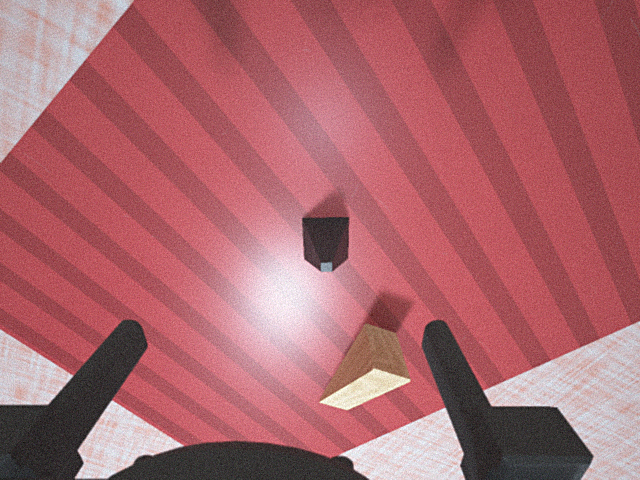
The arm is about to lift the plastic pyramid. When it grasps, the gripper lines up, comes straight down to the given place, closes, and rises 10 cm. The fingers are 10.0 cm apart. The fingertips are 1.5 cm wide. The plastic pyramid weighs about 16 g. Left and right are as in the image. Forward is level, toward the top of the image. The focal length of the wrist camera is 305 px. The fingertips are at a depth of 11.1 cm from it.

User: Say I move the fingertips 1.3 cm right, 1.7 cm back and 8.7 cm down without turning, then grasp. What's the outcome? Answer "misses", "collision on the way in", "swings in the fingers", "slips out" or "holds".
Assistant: holds

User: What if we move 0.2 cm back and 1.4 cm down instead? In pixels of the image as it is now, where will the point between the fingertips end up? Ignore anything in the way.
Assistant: (288, 312)

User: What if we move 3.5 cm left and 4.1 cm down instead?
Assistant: (222, 272)

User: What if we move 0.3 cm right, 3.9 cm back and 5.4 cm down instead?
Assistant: (302, 318)

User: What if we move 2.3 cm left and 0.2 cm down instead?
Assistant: (223, 329)

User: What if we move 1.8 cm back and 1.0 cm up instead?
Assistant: (283, 390)

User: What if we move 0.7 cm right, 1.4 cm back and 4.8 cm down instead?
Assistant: (309, 288)

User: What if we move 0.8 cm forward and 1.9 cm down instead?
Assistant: (288, 284)

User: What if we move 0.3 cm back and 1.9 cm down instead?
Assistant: (289, 307)
